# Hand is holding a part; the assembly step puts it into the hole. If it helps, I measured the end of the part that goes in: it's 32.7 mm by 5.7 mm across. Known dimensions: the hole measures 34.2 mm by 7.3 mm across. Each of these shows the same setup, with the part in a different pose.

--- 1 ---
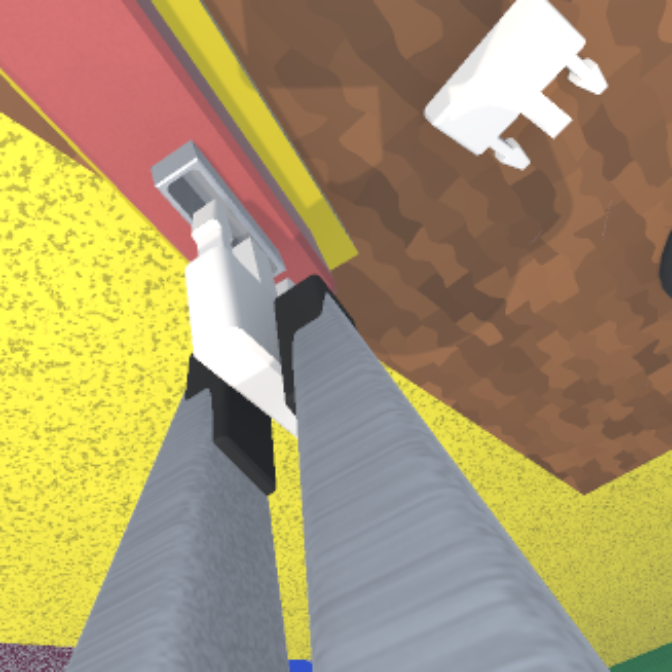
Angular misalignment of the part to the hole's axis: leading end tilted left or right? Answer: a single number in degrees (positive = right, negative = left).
5
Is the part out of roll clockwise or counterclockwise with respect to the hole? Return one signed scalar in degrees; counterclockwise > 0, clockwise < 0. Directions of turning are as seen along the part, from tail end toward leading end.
4
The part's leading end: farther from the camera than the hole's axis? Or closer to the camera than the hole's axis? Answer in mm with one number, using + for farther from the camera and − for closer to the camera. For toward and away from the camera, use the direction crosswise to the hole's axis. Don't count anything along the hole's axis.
2.8
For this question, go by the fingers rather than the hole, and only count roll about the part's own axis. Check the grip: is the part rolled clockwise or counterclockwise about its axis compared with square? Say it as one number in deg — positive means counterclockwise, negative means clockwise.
0
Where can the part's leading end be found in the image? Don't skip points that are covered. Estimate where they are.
[247, 252]

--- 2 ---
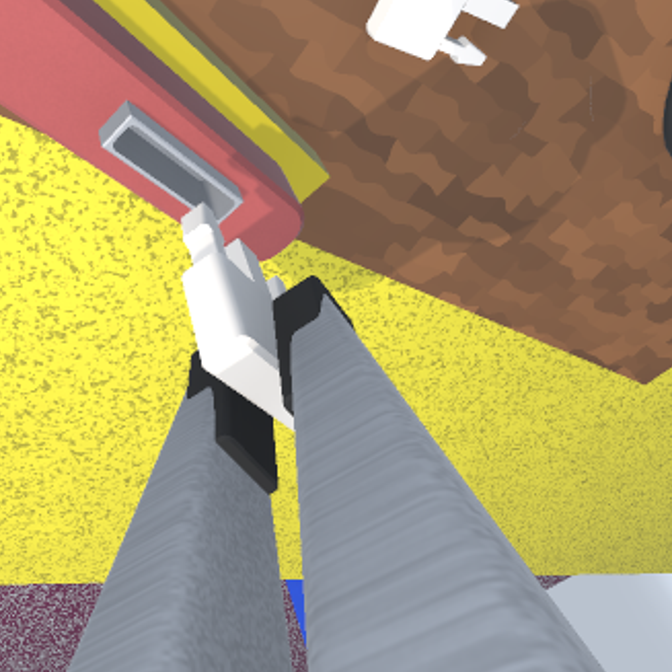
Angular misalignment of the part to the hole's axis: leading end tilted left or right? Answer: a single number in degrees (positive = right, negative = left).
1
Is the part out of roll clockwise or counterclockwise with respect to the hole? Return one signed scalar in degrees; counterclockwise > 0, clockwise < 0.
-7
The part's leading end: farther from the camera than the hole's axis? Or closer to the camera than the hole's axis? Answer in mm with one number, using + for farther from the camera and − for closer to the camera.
1.6
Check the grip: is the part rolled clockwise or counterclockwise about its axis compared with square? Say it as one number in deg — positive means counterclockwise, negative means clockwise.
0
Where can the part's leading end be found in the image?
[235, 253]

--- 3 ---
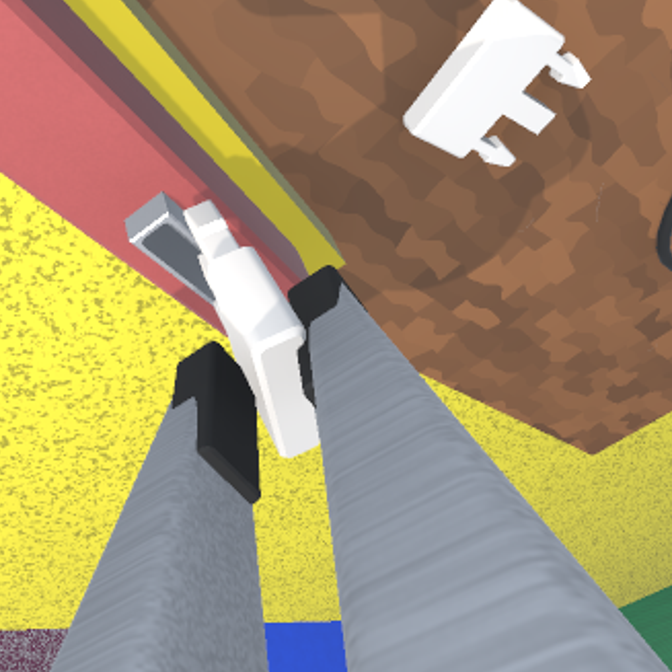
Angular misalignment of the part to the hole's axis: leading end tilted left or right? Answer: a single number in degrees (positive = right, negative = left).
-7
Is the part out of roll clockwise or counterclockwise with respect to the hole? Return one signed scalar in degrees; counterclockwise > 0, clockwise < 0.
-24
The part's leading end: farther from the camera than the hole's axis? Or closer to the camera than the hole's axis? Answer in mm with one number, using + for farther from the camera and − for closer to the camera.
-4.2
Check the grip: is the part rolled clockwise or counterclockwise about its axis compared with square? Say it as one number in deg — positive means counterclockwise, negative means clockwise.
-24
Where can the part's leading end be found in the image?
[213, 259]

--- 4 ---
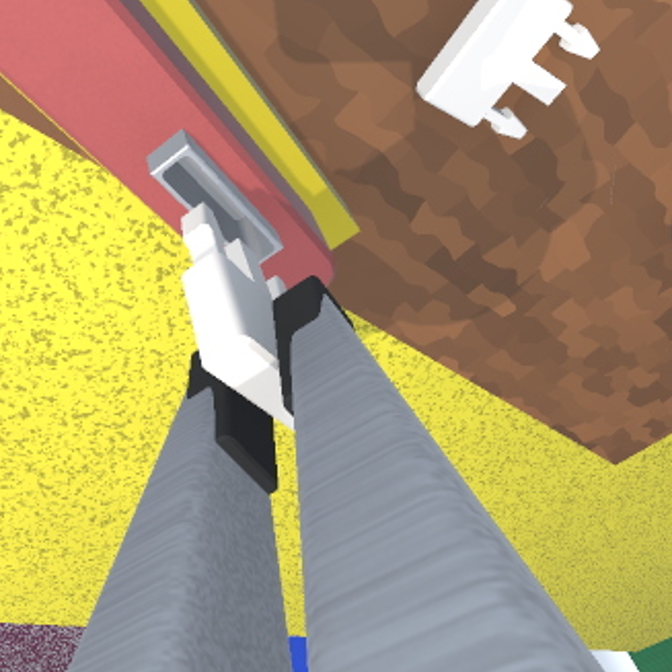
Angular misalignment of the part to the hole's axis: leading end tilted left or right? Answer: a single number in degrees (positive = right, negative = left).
0
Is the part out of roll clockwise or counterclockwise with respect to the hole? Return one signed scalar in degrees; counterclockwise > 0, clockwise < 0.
0
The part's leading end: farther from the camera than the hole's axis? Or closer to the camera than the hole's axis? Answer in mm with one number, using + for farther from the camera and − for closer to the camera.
0.0
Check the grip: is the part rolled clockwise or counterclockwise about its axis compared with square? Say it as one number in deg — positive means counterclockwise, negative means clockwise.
0
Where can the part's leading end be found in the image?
[235, 253]

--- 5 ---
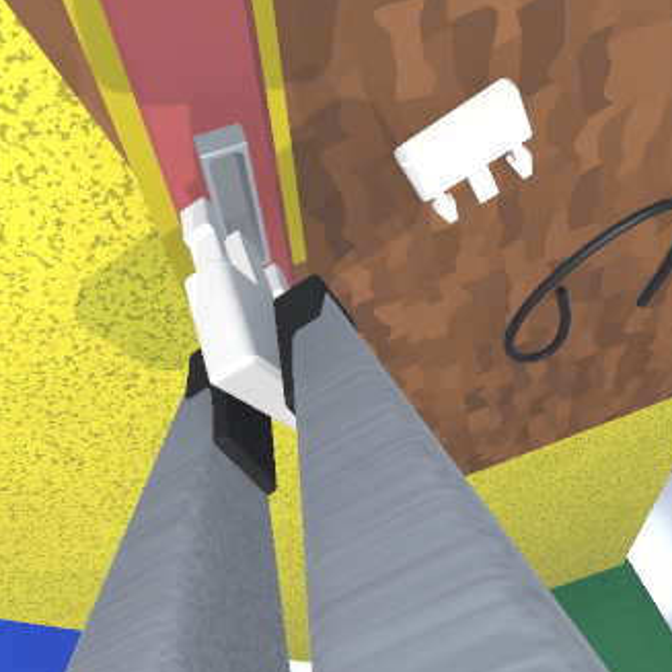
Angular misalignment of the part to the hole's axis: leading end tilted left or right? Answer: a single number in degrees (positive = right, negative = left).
0
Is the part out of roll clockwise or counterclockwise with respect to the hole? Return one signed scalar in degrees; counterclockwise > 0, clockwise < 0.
24
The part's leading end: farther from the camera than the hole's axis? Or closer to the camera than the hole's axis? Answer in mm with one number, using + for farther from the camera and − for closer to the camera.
-5.1
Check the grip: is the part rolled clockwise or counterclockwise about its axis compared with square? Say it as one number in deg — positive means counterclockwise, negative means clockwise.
0
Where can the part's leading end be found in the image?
[234, 243]

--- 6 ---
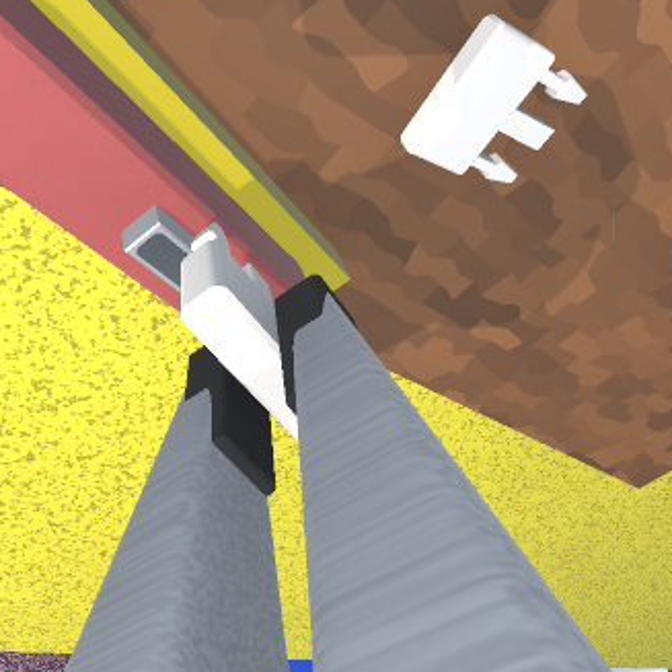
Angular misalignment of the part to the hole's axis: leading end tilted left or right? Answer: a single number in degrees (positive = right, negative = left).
3
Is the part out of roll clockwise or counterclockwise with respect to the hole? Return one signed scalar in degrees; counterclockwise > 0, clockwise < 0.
-2
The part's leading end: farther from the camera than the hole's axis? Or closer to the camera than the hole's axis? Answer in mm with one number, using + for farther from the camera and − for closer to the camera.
-1.7
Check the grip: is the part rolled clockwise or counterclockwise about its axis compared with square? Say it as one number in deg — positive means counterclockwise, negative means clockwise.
1
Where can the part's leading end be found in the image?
[248, 280]

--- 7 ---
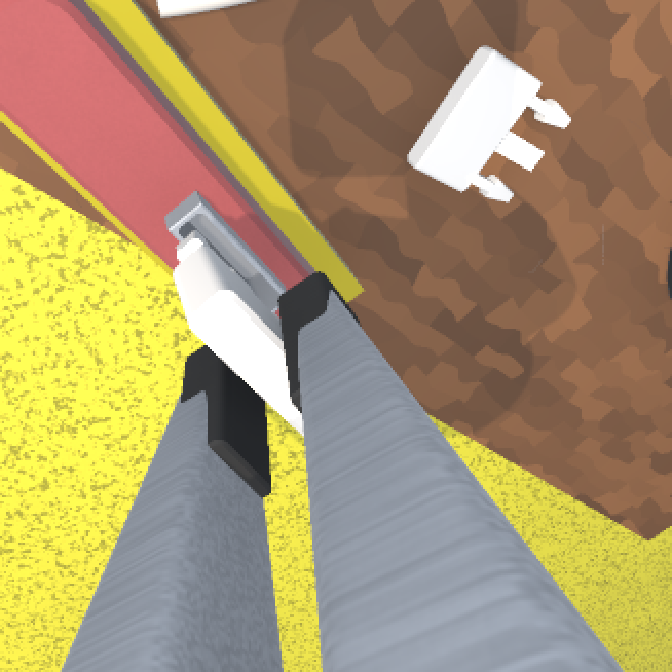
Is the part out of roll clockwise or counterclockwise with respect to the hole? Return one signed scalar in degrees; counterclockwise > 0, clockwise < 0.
0
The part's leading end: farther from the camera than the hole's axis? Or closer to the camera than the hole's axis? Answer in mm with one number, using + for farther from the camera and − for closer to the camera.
-6.2
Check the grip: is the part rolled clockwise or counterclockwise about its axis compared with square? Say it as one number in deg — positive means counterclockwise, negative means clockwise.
2
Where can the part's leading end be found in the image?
[231, 285]

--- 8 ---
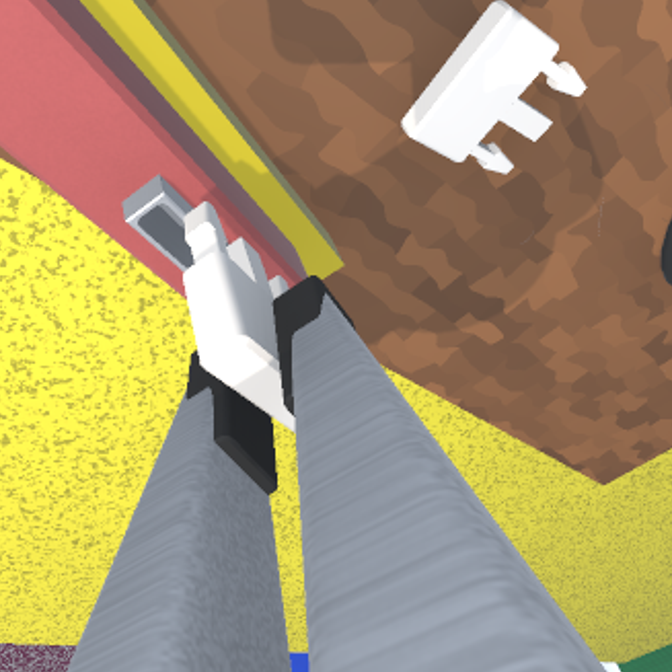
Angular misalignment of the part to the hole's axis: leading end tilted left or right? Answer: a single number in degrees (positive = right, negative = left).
1
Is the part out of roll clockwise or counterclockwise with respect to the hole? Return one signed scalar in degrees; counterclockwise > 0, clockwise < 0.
1
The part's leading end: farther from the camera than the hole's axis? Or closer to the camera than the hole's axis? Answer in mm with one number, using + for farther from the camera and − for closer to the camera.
-3.4
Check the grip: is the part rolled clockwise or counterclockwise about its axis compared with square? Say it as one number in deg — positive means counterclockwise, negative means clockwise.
0
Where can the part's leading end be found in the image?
[238, 252]
